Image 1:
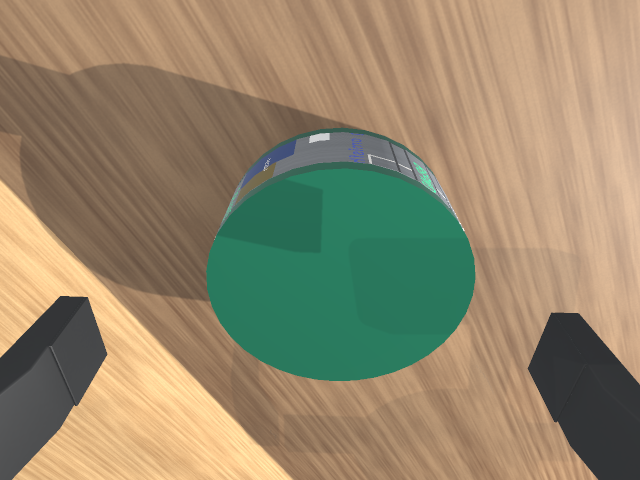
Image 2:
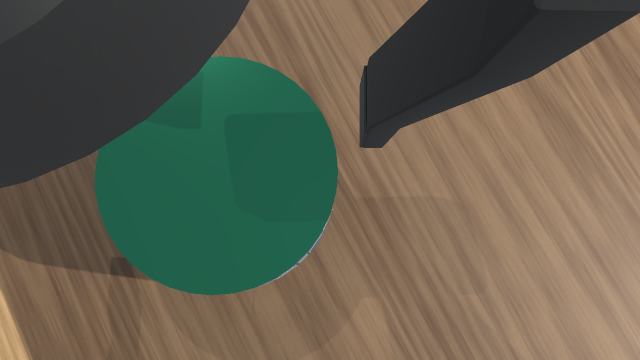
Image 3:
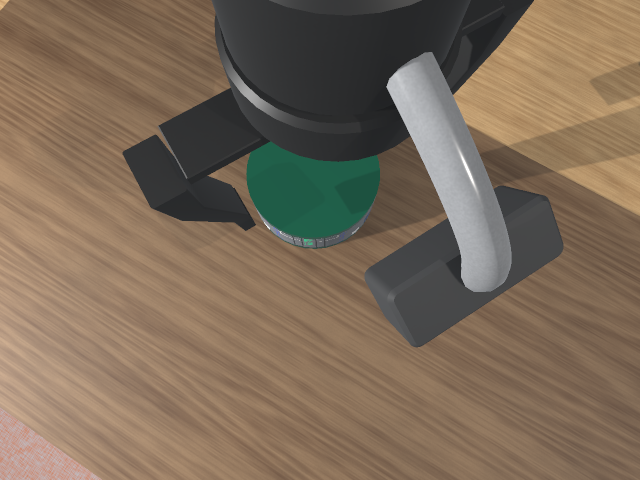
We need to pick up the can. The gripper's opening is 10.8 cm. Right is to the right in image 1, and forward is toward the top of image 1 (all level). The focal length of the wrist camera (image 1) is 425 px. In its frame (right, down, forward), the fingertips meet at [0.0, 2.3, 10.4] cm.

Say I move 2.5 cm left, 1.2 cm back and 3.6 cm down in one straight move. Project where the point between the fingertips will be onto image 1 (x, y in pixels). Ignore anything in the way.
[245, 282]

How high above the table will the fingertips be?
2.9 cm

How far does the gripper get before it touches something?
About 4.0 cm
